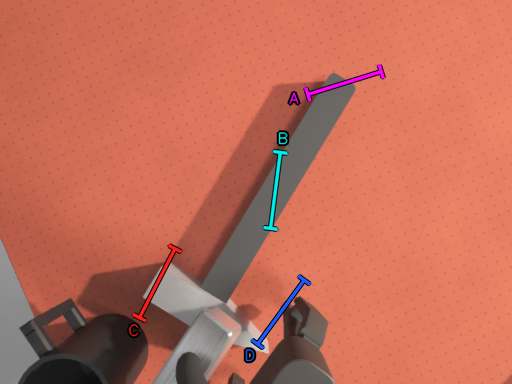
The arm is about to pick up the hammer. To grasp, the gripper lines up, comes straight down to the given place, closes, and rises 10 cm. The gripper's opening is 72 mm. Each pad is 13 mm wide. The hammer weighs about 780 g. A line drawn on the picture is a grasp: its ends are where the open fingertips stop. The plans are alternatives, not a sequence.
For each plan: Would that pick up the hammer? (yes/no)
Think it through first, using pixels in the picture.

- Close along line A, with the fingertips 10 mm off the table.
Open fingertips: (307, 94) and (381, 71)
Way in: clear.
The fingers overlap it by 13 mm from their tips.
They meet a corner or a slope.
That's too steep for friction to hold.
Answer: no

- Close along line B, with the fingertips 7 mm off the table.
Open fingertips: (270, 228) and (280, 152)
Way in: a finger hits the hammer at (283, 149).
Answer: no
